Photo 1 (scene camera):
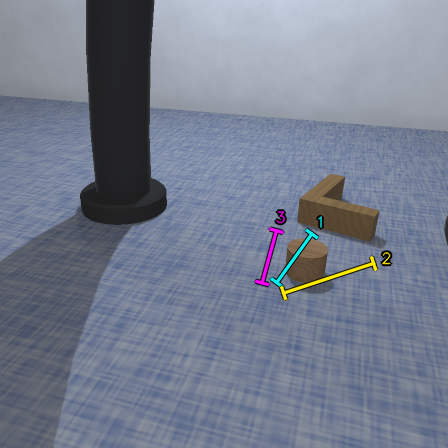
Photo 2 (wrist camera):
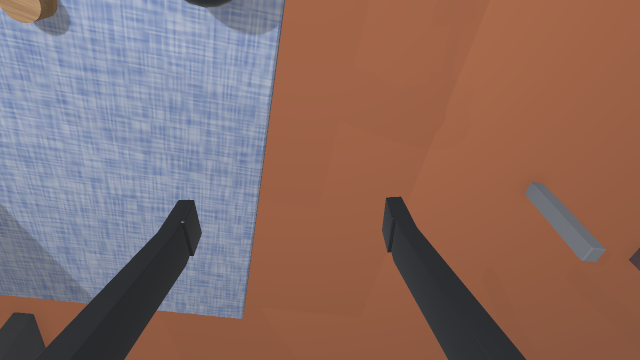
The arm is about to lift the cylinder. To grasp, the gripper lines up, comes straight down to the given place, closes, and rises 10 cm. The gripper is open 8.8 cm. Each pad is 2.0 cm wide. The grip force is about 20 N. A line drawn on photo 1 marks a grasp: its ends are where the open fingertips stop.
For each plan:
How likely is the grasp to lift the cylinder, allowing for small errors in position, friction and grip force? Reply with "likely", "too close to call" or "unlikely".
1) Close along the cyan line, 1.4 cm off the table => likely
